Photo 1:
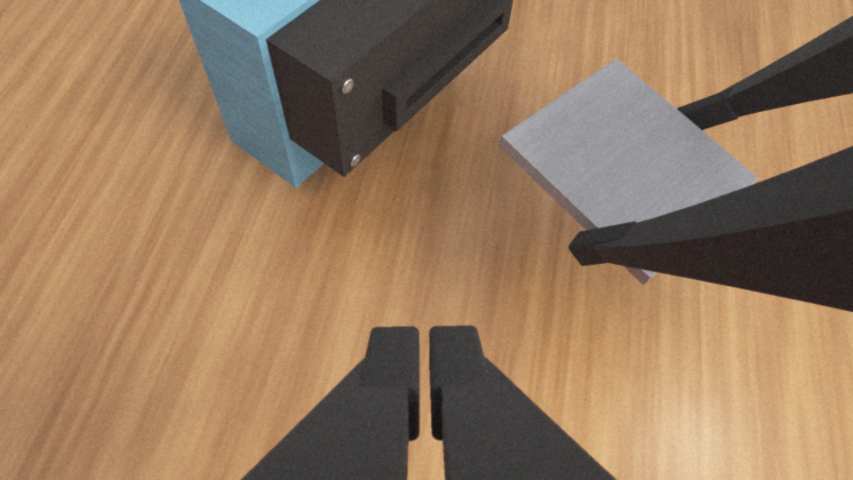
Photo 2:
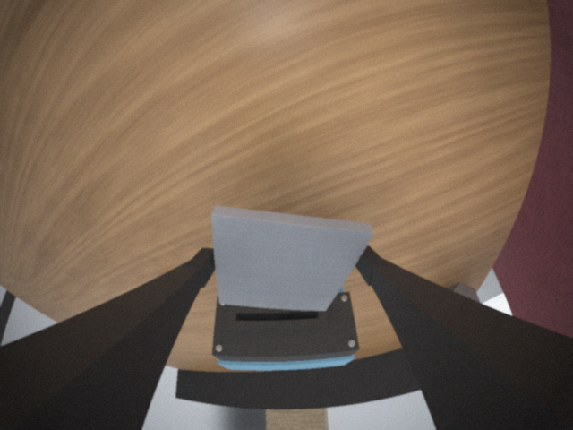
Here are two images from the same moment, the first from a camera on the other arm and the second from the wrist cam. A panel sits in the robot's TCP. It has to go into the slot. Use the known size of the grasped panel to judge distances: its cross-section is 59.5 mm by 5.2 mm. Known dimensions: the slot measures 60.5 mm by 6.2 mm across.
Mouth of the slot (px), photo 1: [457, 59]
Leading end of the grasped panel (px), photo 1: [559, 99]
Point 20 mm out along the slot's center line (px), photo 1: [500, 85]
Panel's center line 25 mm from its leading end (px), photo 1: [612, 147]
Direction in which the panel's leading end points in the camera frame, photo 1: [-0.65, -0.70, 0.28]
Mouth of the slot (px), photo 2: [277, 316]
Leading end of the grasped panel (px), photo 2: [273, 304]
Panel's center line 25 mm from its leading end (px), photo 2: [280, 280]
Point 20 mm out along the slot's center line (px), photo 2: [275, 306]
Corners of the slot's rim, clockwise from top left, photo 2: [236, 312], [318, 310], [318, 317], [235, 320]
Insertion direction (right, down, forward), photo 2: [0.00, 0.69, 0.73]
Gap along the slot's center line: 0.0435 m
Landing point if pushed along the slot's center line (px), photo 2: [276, 326]
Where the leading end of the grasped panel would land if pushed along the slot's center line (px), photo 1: [459, 42]

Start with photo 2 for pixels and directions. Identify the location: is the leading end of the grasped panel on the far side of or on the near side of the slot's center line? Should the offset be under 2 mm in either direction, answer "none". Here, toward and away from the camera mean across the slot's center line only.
Near side

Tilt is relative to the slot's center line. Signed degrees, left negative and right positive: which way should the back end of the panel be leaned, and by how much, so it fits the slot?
-10.7°

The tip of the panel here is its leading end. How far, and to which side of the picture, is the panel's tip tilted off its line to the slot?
10.7° to the left

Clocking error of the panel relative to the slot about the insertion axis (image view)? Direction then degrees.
CW 1.5 deg

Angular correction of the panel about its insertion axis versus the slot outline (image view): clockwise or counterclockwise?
counterclockwise

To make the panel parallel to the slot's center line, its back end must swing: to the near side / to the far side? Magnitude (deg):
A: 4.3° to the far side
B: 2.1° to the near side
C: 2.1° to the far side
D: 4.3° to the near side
D

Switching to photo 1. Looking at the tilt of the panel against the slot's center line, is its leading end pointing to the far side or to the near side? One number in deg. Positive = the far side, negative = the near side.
3.1

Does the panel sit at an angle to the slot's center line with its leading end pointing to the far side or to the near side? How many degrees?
3.1° to the far side

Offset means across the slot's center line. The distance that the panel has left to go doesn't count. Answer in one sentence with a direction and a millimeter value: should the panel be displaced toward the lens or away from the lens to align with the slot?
It should be displaced 5.6 mm away from the lens.

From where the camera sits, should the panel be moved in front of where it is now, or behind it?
behind
